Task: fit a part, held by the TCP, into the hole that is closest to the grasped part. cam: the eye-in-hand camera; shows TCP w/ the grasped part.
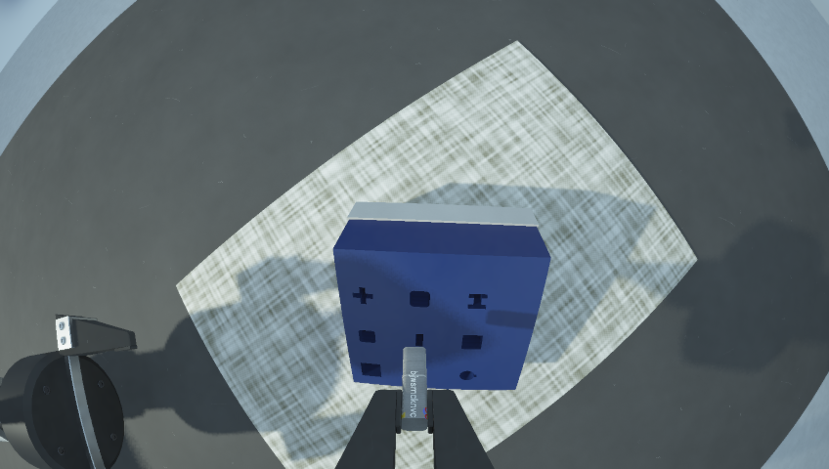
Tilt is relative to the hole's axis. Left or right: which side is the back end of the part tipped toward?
Right

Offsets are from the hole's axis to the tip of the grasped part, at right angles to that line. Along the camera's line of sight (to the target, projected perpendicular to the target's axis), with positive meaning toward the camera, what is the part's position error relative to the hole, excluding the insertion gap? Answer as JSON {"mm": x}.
{"mm": -5}

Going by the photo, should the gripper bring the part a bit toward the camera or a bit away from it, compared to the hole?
A bit toward the camera, 5 mm.

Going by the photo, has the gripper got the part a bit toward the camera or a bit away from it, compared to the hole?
A bit away from the camera, 5 mm.
